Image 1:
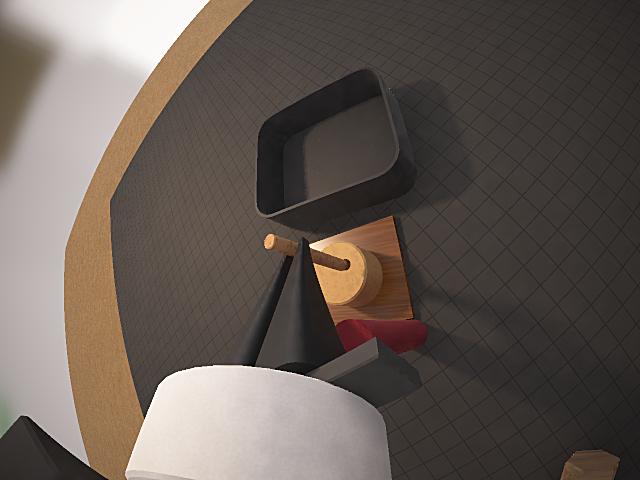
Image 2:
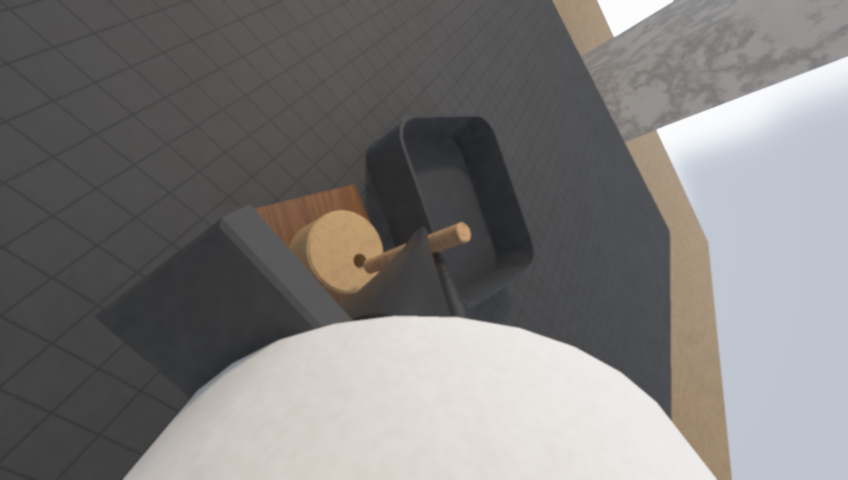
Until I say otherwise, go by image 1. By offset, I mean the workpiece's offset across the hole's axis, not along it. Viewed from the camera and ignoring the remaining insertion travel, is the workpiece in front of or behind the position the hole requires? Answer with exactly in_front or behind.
in_front
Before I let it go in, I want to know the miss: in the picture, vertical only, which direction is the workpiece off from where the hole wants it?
Down
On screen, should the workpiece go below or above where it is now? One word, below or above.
above
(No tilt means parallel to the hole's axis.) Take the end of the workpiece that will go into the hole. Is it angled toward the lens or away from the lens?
Toward the lens
